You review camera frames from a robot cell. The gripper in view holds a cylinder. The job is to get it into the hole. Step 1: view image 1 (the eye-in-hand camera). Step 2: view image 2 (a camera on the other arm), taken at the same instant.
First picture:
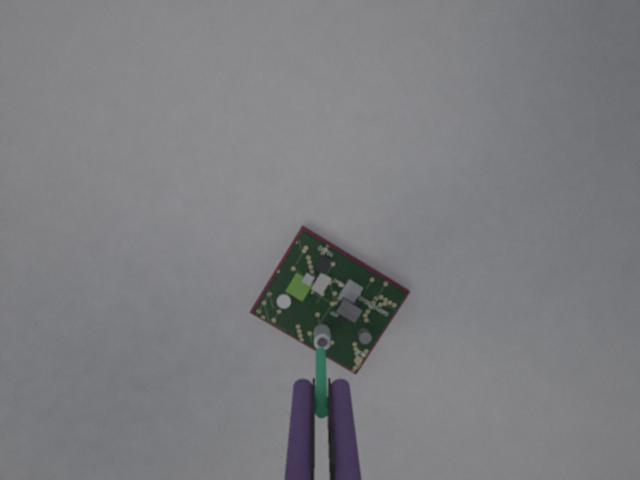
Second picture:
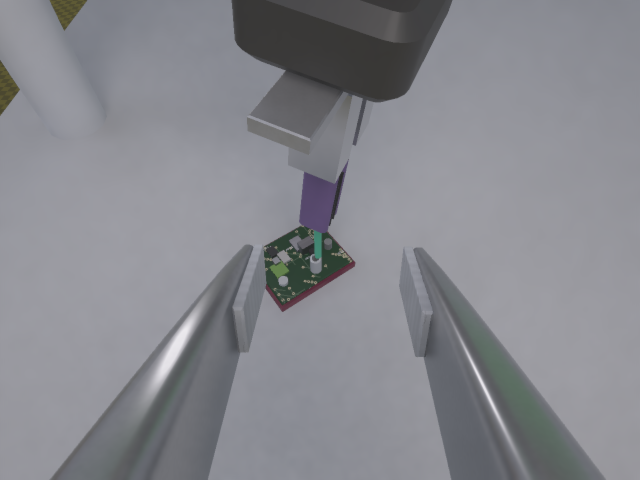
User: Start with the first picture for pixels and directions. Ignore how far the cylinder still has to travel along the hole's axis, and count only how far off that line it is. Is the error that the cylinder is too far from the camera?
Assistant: Yes
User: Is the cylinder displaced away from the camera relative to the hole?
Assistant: Yes
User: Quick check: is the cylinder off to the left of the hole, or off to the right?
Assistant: It's off to the left.
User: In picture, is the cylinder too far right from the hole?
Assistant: No
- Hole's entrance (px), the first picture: (322, 342)
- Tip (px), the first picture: (320, 351)
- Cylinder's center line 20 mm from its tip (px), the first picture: (320, 372)
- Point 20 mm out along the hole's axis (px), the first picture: (322, 361)
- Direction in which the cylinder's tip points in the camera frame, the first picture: [-0.01, -0.13, 0.99]
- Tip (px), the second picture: (318, 256)
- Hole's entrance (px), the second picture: (315, 258)
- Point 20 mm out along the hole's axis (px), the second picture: (315, 240)
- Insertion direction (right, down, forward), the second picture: [0.01, 0.58, 0.82]
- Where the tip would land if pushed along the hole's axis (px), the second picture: (318, 260)
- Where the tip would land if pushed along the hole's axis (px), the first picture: (320, 347)
